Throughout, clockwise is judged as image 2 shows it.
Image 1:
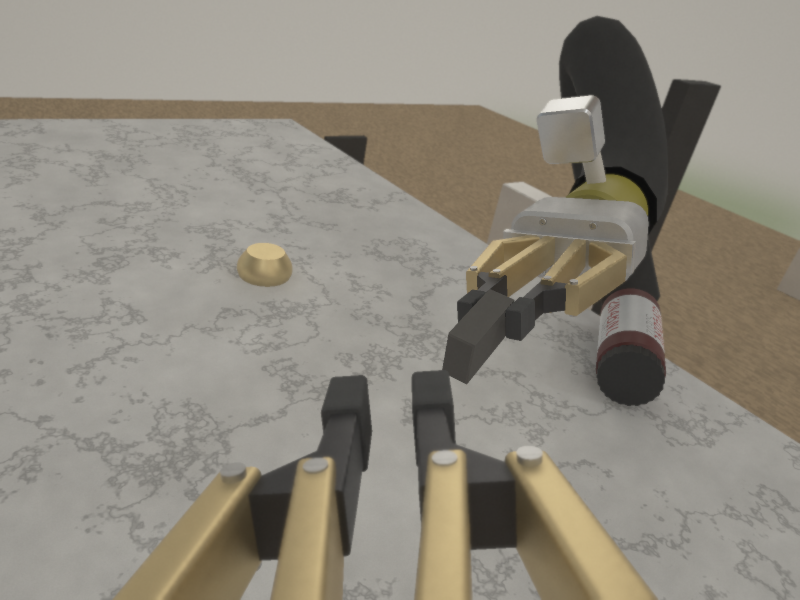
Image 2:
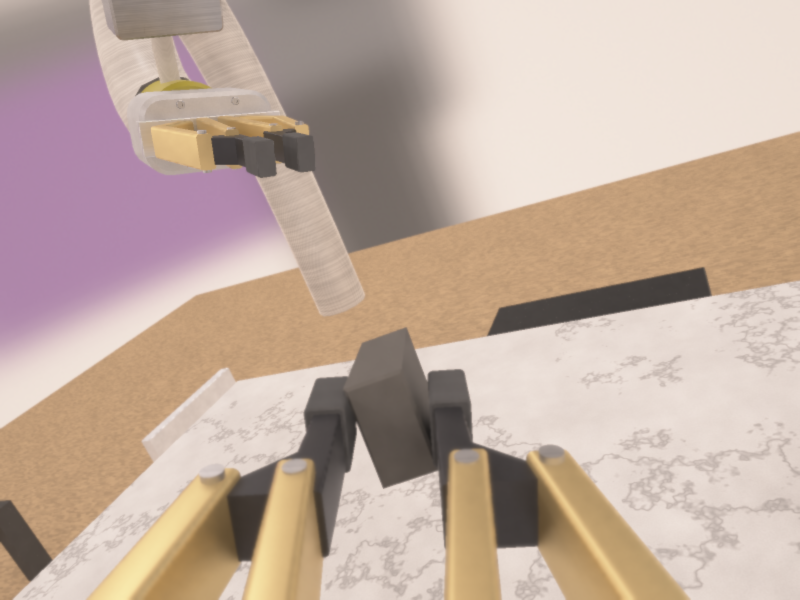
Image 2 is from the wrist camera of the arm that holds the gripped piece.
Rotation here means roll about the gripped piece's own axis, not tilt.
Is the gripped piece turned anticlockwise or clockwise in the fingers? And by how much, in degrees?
16 degrees anticlockwise
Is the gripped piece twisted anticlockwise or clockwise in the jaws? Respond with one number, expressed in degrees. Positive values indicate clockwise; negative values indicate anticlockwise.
-16
